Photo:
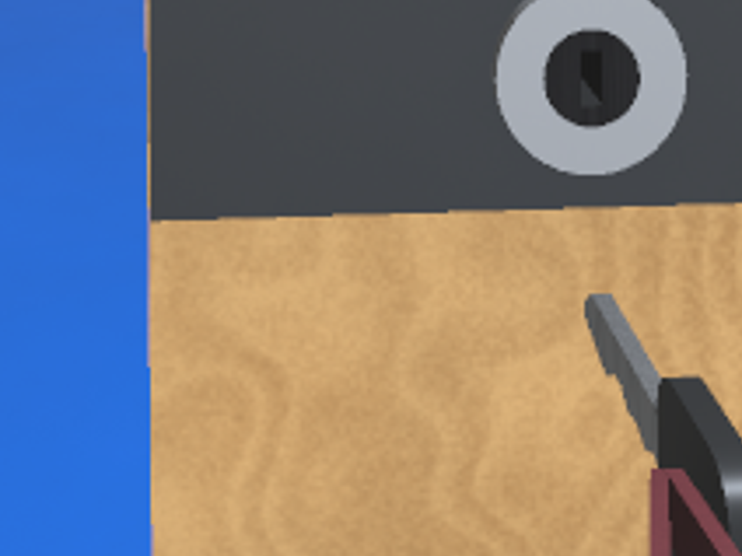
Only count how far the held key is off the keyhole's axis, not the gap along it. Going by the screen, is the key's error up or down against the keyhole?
The error is down on the screen.

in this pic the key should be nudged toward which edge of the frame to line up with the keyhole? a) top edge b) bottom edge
a

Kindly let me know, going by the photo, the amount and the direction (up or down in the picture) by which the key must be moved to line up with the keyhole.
Up, 25.9 mm

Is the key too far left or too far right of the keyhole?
left

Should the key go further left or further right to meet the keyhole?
right

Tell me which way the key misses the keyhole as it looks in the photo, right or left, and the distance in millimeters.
Left, 1.9 millimeters
